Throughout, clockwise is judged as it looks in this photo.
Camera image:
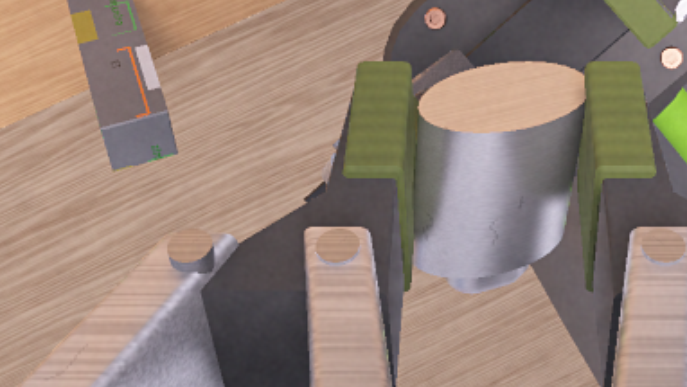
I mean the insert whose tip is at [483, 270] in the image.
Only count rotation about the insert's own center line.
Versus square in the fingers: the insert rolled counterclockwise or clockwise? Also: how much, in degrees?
counterclockwise, 24°
